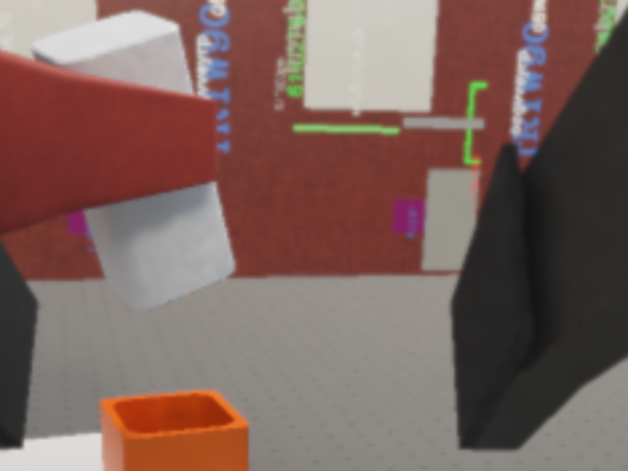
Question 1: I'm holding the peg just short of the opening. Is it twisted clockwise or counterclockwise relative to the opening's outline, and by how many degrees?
Counterclockwise, 7 degrees.
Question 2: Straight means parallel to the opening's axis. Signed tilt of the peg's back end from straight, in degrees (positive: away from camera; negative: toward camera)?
-16°
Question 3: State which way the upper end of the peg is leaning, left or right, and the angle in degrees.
Left, 14 degrees
